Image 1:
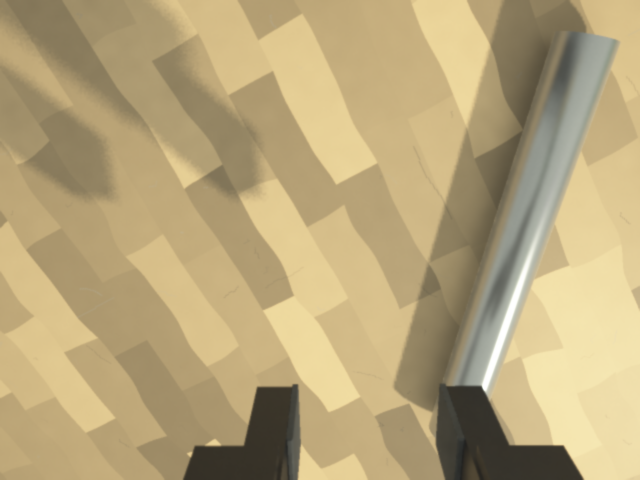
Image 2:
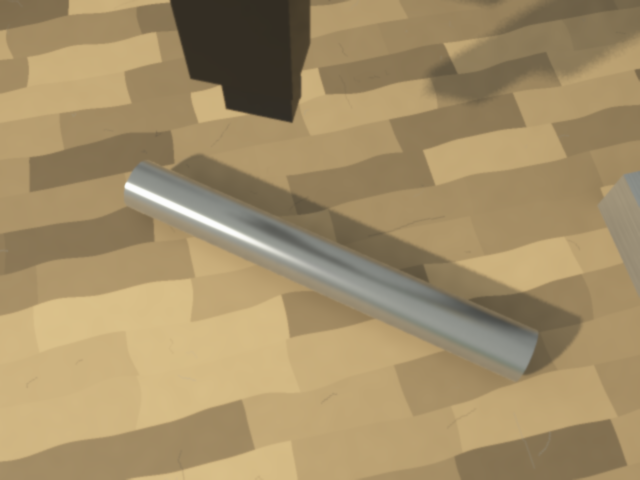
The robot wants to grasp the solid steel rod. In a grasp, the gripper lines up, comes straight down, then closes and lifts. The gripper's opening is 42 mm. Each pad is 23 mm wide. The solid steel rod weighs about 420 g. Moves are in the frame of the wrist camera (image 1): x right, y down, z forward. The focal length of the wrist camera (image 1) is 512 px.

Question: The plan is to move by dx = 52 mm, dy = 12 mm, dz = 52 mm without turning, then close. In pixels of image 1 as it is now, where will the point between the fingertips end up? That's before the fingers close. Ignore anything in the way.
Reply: [482, 401]

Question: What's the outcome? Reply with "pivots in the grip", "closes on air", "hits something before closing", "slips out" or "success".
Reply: slips out

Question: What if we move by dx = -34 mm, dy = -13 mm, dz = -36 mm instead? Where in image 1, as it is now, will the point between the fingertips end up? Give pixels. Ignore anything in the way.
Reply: [238, 408]

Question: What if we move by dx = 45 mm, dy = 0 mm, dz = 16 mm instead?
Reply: [496, 398]
